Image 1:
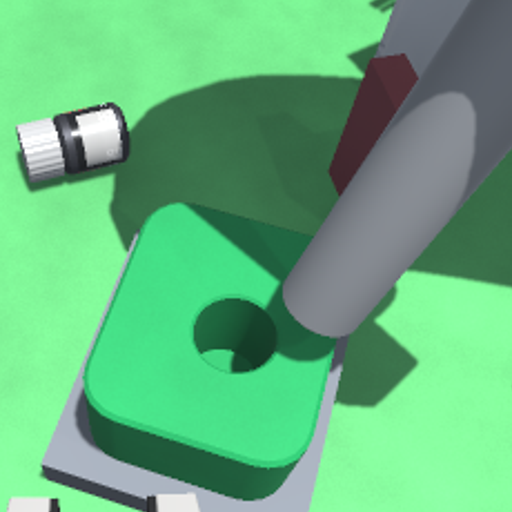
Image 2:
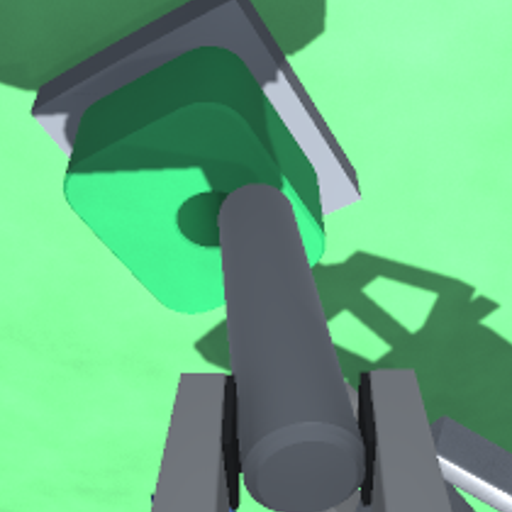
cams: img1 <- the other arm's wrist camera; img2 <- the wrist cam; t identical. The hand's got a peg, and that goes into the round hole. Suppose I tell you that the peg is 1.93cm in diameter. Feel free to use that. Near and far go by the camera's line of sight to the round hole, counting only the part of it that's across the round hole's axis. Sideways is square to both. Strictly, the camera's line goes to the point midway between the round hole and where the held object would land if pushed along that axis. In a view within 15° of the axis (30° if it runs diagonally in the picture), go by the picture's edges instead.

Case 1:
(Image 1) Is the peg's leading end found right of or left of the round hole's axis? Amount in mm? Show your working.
Tip at (317, 307), round hole at (235, 332)
Gap along the axis ≈ 12.6 mm
Pushed straight in, it lands at (305, 333)
Its miss has a component of 65.3 px right
Scale that way ≈ 4.11 px/mm
Offset = 65.3 / 4.11 = 15.9 mm
Answer: right, 15.9 mm
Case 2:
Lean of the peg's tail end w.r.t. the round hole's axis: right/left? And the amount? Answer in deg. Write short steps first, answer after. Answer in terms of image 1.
Tip at (317, 307)
50 mm back along its center line: (450, 132)
If it were straight, that would be at (390, 155)
The difference has a component of 51.9 px right
At about 6.09 px/mm, that's 51.9 / 6.09 = 8.5 mm
Its tail end leans asin(8.5 / 50) = 10° that way, so its tip points left
Answer: right, 10°
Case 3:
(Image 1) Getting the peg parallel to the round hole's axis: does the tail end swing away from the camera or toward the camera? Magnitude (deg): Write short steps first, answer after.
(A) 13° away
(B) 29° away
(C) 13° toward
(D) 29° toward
Tip at (317, 307)
50 mm back along its center line: (450, 132)
If it were straight, that would be at (390, 155)
The difference has a component of 50.2 px away from the camera
At about 4.35 px/mm, that's 50.2 / 4.35 = 11.5 mm
Its tail end leans asin(11.5 / 50) = 13° that way, so its tip points toward the camera
Answer: C
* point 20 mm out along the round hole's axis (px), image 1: (247, 290)
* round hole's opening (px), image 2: (213, 222)
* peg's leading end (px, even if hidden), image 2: (255, 215)
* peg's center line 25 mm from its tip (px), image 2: (264, 260)
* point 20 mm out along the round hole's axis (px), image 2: (212, 272)
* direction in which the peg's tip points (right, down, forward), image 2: [-0.17, -0.41, 0.90]
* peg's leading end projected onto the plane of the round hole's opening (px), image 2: (254, 185)
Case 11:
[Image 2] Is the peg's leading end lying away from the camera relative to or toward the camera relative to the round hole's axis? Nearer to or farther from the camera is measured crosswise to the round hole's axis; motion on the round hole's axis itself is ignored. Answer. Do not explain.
toward
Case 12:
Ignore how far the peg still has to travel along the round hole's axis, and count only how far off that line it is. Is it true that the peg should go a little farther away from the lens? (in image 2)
Yes
